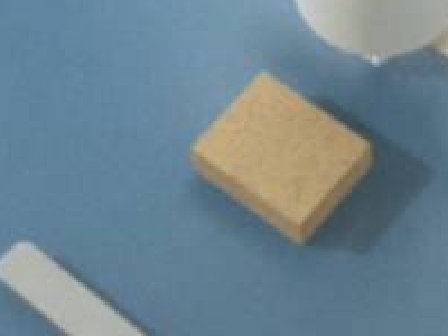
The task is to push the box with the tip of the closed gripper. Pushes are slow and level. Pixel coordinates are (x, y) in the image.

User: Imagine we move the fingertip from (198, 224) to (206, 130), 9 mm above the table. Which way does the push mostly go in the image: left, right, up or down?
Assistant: up

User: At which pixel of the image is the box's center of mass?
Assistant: (281, 157)

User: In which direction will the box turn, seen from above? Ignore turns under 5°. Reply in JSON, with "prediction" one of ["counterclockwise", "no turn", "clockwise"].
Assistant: {"prediction": "clockwise"}
